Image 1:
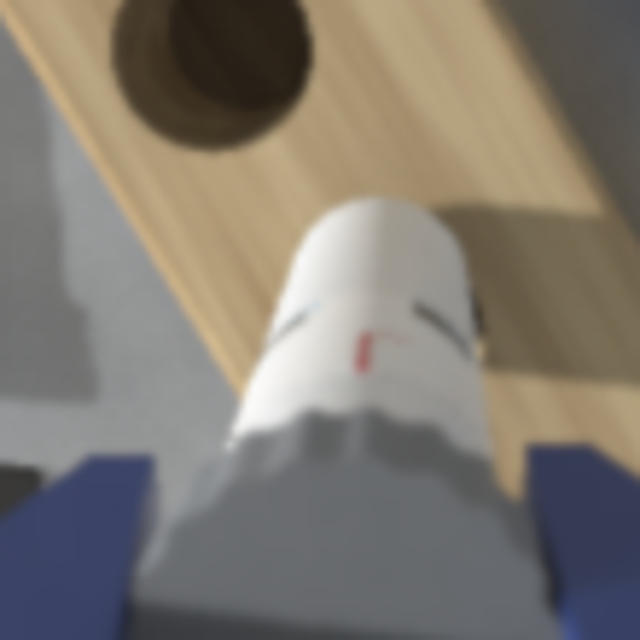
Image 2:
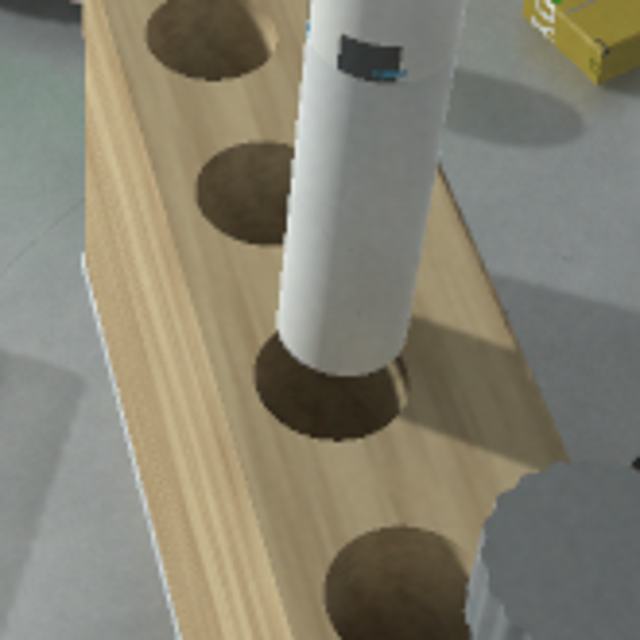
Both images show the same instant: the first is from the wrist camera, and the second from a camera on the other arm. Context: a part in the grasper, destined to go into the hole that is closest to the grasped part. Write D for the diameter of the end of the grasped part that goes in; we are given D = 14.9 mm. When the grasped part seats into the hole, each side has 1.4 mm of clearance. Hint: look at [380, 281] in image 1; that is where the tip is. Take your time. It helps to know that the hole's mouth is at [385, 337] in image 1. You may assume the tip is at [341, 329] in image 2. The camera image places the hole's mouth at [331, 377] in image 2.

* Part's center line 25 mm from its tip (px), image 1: [374, 338]
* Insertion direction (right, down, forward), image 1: [0.04, -0.21, 0.98]
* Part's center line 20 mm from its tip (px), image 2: [357, 213]
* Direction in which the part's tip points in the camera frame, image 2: [-0.01, 0.70, 0.72]
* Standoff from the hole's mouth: 0.0022 m
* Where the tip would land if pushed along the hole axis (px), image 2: [339, 341]
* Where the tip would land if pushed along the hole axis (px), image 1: [380, 277]
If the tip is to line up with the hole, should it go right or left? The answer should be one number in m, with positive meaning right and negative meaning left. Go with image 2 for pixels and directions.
-0.0004
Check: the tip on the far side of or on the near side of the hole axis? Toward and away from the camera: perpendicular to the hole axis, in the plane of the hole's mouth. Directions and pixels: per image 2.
Far side
